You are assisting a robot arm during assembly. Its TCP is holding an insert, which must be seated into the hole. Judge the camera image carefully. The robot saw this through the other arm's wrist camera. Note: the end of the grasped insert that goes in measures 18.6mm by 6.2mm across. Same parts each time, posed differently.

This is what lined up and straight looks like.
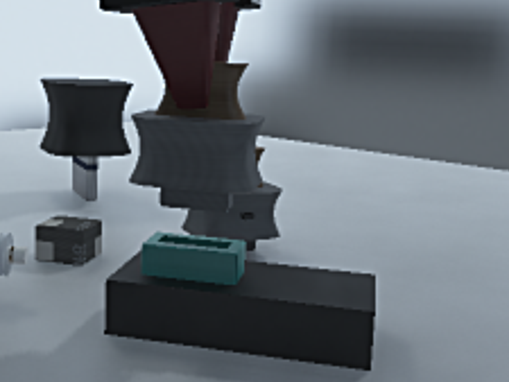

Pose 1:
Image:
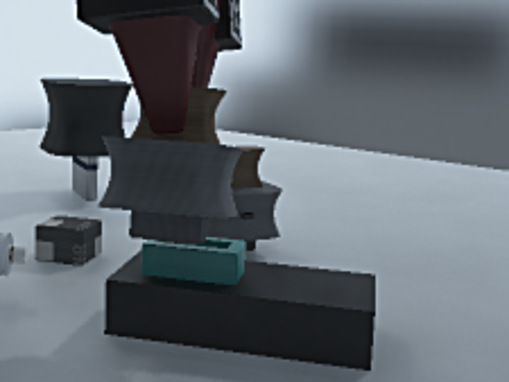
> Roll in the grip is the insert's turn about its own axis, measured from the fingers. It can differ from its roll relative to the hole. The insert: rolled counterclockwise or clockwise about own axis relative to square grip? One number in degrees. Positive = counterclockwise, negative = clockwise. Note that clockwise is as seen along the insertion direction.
0.0
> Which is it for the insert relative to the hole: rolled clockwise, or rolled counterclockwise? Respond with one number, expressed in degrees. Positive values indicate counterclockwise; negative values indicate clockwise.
0.0
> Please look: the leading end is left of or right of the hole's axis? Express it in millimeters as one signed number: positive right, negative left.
-7.2
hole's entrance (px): (194, 242)
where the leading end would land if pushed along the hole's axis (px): (166, 252)
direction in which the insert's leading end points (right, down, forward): [-0.08, 1.00, -0.04]

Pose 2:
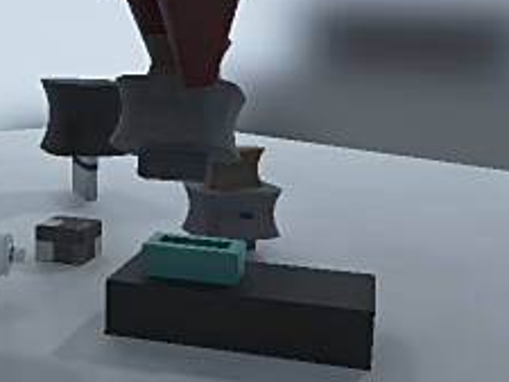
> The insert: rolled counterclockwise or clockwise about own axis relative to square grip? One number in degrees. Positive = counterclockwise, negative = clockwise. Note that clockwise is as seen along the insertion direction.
-30.0
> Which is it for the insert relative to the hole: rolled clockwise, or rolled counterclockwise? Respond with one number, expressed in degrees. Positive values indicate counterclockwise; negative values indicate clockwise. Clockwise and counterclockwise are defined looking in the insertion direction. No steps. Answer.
+0.4
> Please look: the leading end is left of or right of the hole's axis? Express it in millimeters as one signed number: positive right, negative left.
-6.4
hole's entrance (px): (194, 242)
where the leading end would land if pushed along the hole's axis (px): (171, 241)
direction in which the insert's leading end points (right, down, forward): [-0.10, 0.98, -0.17]

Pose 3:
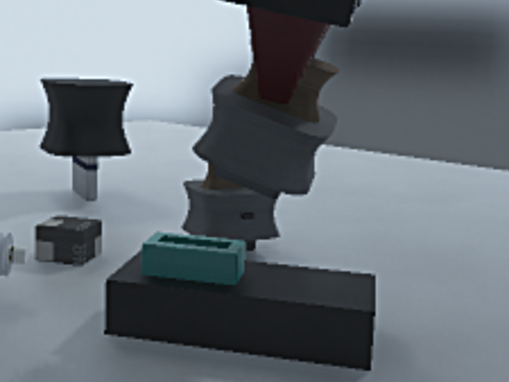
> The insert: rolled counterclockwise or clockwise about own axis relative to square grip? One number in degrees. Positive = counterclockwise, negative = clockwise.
0.0
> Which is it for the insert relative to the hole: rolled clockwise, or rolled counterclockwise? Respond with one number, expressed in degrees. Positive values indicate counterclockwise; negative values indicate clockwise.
0.0
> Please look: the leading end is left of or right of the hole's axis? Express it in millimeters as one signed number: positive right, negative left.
+13.6
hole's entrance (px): (194, 242)
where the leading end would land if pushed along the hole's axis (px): (244, 236)
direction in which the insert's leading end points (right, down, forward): [-0.29, 0.88, 0.38]

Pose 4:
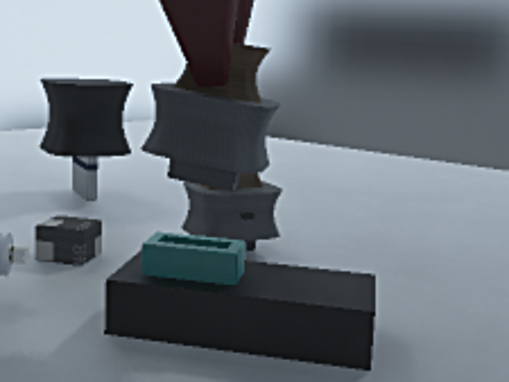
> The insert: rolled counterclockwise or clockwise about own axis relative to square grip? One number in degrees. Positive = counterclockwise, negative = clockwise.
0.0
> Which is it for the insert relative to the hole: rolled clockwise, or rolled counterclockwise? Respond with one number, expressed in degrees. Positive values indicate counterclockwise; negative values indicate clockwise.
0.0
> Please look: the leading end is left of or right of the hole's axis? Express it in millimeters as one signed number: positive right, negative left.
+1.4
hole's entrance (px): (194, 242)
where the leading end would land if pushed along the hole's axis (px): (200, 237)
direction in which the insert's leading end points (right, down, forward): [-0.16, 0.97, 0.16]

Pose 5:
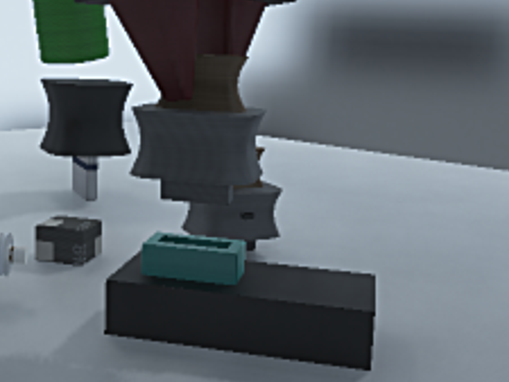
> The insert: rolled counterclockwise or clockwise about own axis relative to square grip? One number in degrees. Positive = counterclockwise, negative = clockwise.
+27.1
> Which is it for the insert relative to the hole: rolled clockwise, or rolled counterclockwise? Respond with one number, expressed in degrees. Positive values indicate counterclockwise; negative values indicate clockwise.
0.0
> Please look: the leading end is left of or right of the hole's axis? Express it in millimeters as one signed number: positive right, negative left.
0.0
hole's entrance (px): (194, 242)
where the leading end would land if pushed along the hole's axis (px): (194, 242)
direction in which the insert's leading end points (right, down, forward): [-0.04, 0.99, 0.14]
